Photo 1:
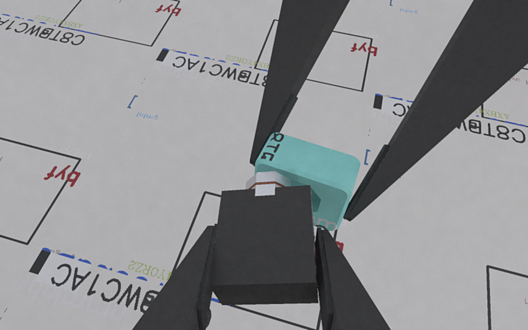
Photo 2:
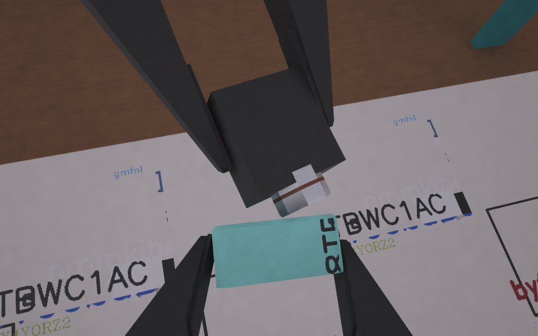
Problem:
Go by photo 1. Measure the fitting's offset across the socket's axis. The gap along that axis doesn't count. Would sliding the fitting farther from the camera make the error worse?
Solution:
No
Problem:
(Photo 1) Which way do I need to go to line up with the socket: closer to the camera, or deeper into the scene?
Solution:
Deeper into the scene.
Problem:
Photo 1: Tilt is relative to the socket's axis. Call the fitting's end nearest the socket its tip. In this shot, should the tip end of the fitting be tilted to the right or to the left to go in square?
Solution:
It should be tilted to the right.
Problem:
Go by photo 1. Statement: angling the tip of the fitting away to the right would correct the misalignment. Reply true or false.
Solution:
true
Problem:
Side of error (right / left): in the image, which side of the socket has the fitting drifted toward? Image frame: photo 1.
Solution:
Left
